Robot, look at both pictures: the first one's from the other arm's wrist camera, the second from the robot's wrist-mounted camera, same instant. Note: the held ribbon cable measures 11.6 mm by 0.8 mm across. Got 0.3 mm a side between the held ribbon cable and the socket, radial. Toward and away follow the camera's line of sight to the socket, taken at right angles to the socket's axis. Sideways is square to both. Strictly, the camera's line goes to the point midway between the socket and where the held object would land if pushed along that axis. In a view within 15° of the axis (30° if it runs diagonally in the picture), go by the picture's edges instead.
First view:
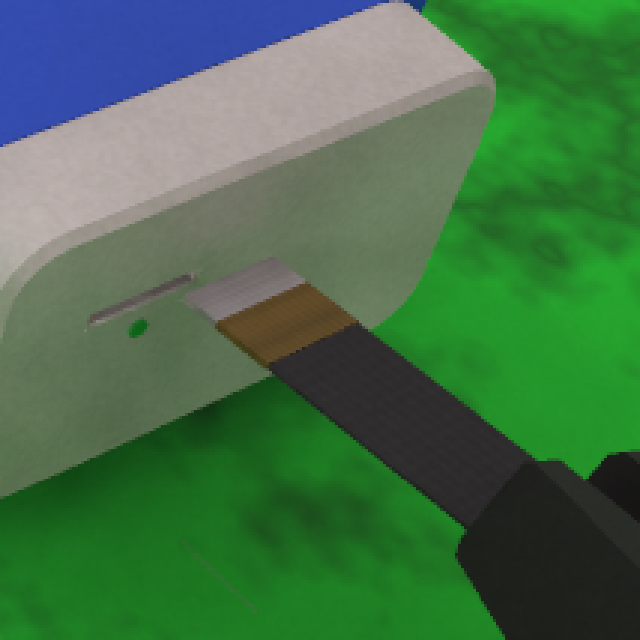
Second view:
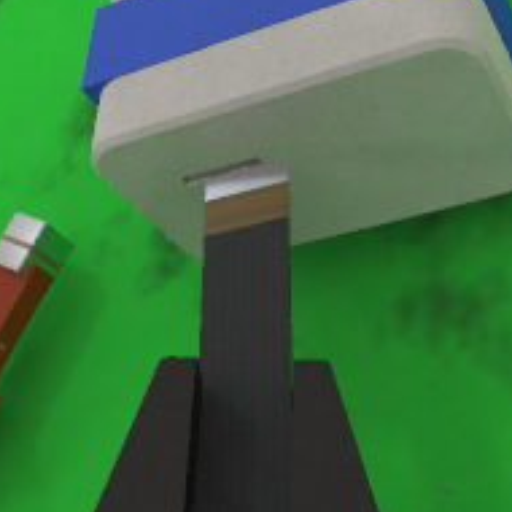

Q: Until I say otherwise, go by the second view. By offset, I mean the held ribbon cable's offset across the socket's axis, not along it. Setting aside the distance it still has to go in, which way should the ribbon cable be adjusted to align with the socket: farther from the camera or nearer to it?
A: Farther
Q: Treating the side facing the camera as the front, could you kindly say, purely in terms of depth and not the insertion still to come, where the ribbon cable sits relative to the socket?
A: In front of it
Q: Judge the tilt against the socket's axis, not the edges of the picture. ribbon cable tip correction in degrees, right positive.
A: 1.6
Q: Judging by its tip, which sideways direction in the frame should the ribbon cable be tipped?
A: Right
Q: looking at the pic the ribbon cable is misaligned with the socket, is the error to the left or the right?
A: to the right
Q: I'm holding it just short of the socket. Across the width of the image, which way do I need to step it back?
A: To the left.
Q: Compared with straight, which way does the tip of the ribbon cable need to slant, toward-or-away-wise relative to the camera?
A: Toward the camera
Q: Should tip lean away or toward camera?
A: toward
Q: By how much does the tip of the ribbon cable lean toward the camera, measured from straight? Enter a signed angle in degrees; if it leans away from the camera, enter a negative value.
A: -6.5°
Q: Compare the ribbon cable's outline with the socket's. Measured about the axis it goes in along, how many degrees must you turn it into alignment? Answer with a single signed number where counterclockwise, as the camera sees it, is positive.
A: +6.4 degrees
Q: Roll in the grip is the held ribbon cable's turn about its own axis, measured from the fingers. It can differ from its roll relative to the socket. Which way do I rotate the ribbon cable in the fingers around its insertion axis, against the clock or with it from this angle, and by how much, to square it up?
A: With the clock, 19.7°
